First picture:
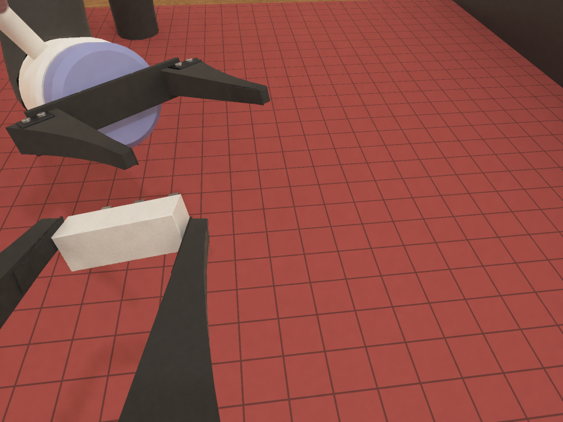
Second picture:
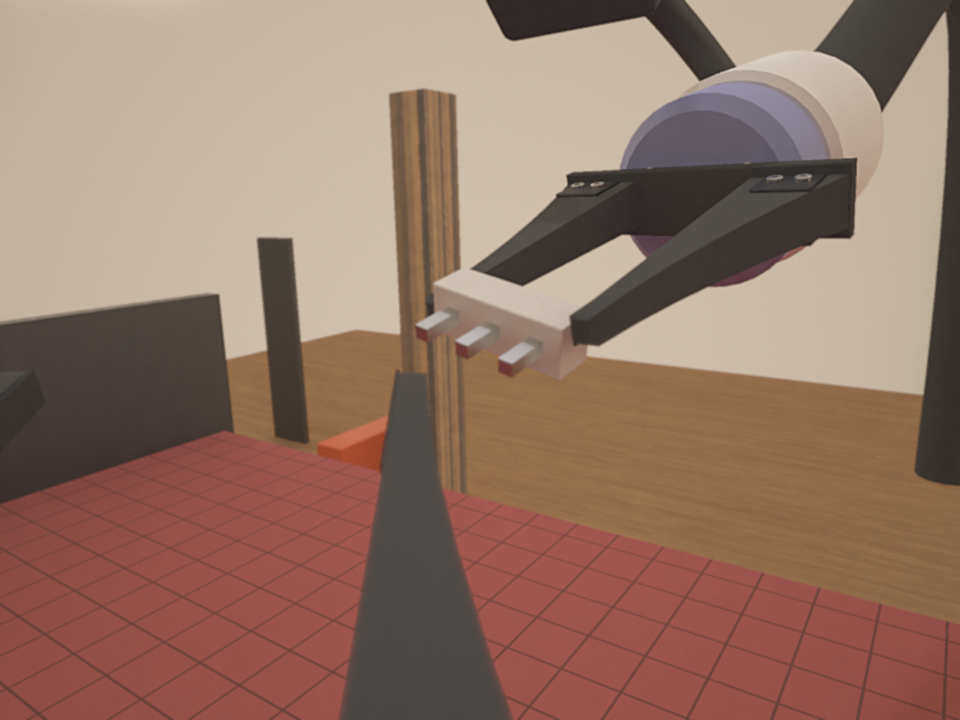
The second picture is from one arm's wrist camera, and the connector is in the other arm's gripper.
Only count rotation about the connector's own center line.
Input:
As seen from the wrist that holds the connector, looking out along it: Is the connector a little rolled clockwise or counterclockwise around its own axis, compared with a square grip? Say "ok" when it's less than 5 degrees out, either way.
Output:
Counterclockwise

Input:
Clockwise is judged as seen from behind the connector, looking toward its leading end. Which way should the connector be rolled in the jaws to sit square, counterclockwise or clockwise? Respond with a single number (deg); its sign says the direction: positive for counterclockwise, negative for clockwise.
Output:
-13

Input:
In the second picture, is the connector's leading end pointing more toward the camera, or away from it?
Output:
Toward
